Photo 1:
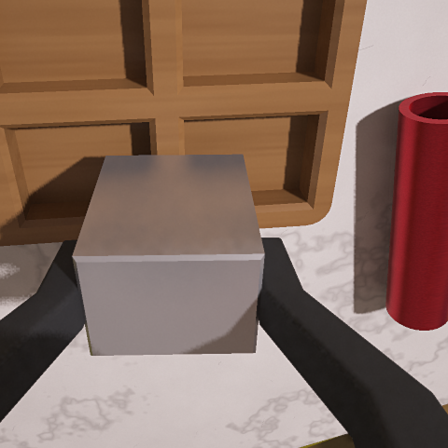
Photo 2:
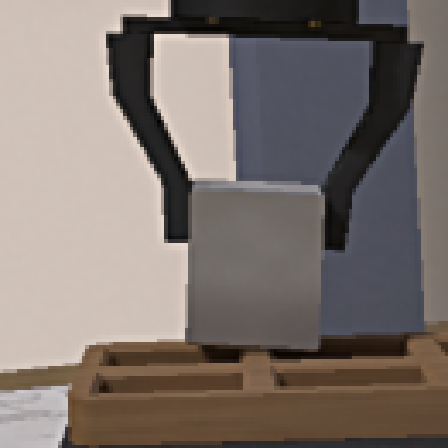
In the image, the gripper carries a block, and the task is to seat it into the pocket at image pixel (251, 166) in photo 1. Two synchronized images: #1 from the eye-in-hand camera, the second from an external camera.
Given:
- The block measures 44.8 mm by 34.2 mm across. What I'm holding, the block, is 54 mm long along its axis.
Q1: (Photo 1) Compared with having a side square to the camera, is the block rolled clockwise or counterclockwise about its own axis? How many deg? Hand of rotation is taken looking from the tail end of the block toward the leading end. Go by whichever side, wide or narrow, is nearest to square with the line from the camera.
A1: 4° counterclockwise
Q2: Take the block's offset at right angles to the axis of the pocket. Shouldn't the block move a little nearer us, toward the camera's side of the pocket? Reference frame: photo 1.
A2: Yes
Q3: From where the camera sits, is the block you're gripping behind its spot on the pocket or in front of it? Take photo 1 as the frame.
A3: Behind
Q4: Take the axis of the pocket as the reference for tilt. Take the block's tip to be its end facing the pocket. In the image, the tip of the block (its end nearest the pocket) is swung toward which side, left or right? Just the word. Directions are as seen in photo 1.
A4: right
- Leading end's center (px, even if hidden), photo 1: [176, 197]
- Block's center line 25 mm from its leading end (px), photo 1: [174, 241]
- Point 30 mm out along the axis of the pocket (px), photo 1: [272, 214]
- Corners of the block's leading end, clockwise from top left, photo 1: [109, 156], [239, 155], [235, 234], [118, 235]
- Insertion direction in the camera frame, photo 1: [-0.11, -0.52, 0.85]
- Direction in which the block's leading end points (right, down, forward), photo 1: [-0.02, -0.53, 0.85]
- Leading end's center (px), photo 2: [250, 340]
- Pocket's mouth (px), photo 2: [174, 353]
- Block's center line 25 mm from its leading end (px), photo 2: [253, 268]
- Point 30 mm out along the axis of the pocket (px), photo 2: [169, 266]
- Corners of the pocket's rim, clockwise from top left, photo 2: [110, 347], [240, 342], [241, 360], [104, 365]
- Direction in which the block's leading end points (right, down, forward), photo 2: [-0.04, 1.00, 0.02]
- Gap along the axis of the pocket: 2.2 mm
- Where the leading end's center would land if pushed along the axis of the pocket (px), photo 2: [250, 346]
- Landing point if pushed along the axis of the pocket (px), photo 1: [175, 194]
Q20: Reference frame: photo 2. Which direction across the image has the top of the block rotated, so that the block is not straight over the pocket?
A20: Right
